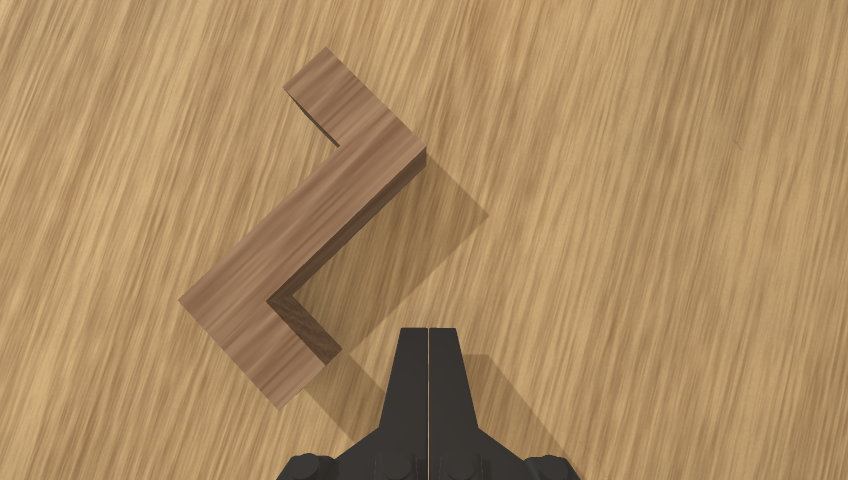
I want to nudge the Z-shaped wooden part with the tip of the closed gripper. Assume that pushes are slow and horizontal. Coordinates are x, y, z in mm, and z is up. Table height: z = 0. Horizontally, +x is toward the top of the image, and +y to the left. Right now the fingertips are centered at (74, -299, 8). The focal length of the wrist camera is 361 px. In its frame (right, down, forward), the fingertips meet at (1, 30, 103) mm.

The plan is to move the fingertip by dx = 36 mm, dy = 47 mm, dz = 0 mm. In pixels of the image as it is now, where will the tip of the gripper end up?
(269, 216)

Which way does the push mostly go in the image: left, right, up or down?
left

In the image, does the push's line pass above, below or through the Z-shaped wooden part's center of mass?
Below it

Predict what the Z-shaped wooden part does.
It slides, and turns clockwise by about 30° (seen from above).
